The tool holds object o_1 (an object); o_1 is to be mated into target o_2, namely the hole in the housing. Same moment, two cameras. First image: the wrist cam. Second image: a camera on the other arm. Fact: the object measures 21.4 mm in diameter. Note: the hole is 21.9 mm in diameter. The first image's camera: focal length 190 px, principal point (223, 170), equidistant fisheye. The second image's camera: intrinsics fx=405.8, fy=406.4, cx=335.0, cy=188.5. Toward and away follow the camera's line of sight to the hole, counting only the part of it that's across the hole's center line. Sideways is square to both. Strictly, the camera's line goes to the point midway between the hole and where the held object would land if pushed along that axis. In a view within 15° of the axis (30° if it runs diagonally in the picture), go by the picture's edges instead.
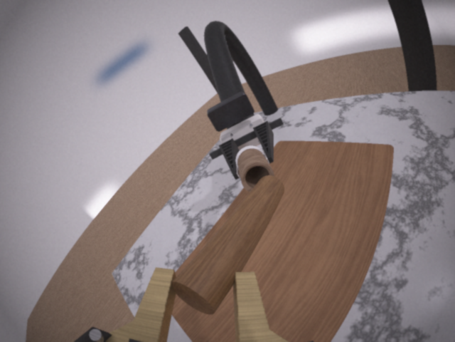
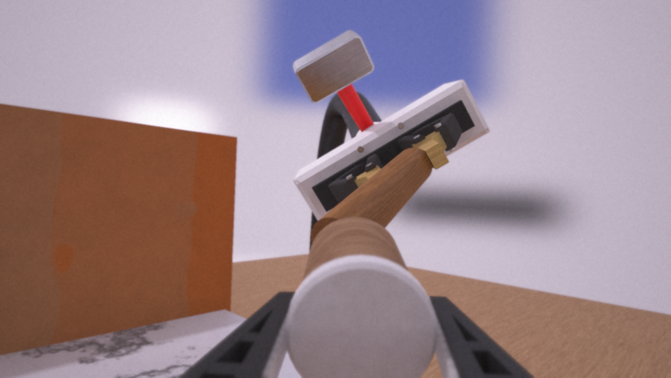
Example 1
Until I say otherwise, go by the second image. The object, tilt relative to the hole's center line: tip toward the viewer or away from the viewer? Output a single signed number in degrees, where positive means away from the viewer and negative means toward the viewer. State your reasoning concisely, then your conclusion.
Tip at (334, 243)
50 mm back along its center line: (382, 196)
If it were straight, that would be at (336, 213)
The difference has a component of 19.0 px toward the viewer
At about 1.99 px/mm, that's 19.0 / 1.99 = 9.5 mm
Its tail end leans asin(9.5 / 50) = 11° that way, so its tip points away from the viewer
So: 11

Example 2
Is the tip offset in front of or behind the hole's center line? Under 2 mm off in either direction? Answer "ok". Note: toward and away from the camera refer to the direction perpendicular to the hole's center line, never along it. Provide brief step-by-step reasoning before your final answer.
The second image: tip at (334, 243), hole at (354, 261)
The first image: tip at (270, 188), hole at (257, 178)
Let g be the gap along the axis, d the offset away from the second image's camera, and s the offset to the right in the second image
s ≈ -6.6 mm
In the second image it looks 7.4 mm out along the axis: 0.34 g - 0.94 d - 0.07 s = 7.4
In the first image it looks 10.6 mm out along the axis: 0.46 g + 0.88 d + 0.06 s = 10.6
Solving: g = 22.5 mm, d = 0.7 mm
So: ok

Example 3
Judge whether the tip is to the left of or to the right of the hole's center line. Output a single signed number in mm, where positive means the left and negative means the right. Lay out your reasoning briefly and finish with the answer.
Tip at (334, 243), hole at (354, 261)
Gap along the axis ≈ 22.4 mm
Pushed straight in, it lands at (333, 263)
Its miss has a component of 20.1 px to the left
Scale that way ≈ 3.07 px/mm
Offset = 20.1 / 3.07 = 6.5 mm
So: 6.5

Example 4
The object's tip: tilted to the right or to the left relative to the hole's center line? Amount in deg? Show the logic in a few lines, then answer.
Tip at (334, 243)
50 mm back along its center line: (382, 196)
If it were straight, that would be at (336, 213)
The difference has a component of 46.5 px to the right
At about 2.03 px/mm, that's 46.5 / 2.03 = 22.9 mm
Its tail end leans asin(22.9 / 50) = 27° that way, so its tip points to the left
So: 27° left
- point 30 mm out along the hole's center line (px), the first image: (264, 196)
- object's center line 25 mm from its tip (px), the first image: (259, 205)
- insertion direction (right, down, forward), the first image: [-0.01, -0.39, 0.92]
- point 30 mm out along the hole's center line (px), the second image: (351, 235)
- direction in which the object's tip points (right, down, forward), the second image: [-0.46, 0.34, -0.82]
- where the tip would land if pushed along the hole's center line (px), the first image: (265, 175)

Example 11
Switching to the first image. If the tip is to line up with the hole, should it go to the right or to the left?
left

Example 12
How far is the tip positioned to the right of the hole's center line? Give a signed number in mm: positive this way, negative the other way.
6.6

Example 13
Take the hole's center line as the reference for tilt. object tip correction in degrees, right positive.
-27

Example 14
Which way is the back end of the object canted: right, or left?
It's canted left.
